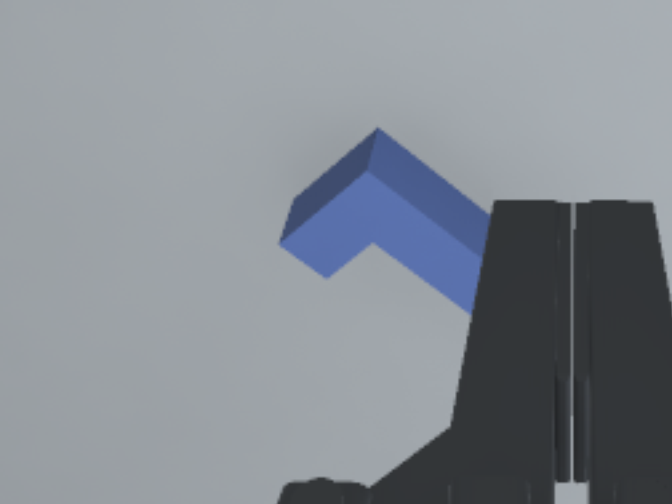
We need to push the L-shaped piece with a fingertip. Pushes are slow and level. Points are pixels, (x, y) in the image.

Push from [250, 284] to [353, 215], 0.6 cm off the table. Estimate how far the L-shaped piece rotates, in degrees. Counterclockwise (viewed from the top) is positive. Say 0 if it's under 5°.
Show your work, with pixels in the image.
In the image, it goes mostly right.
The center of mass is at [426, 237]. Projected to the push's height, it's at [427, 227].
The push's line passes above the center of mass.
Pushing right, above the center of mass, turns it clockwise.
Answer: -21
